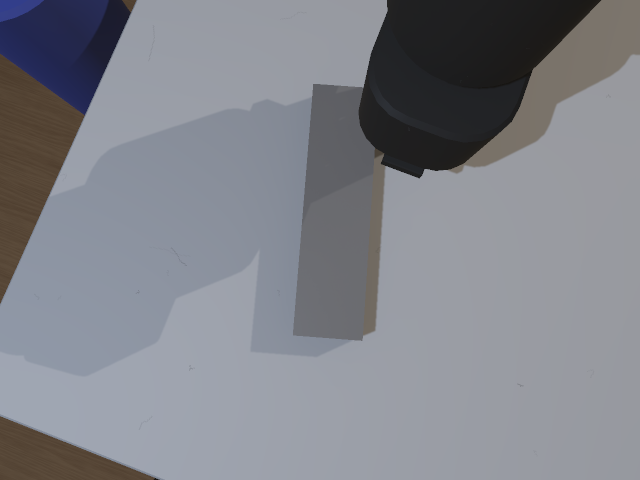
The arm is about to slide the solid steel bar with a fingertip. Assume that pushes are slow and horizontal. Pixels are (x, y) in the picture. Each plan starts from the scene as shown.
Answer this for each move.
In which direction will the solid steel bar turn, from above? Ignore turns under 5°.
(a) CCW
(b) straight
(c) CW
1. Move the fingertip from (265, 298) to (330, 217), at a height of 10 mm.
a
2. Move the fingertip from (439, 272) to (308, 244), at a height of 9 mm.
c
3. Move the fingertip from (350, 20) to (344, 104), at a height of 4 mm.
b
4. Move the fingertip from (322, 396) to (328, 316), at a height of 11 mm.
b
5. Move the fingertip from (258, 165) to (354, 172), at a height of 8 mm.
c
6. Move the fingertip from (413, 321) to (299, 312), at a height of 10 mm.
c
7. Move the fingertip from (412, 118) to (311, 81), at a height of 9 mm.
a
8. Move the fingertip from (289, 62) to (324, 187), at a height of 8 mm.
c
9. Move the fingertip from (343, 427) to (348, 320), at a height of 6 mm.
b
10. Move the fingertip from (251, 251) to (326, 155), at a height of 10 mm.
c
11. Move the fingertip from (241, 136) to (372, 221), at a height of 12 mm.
c
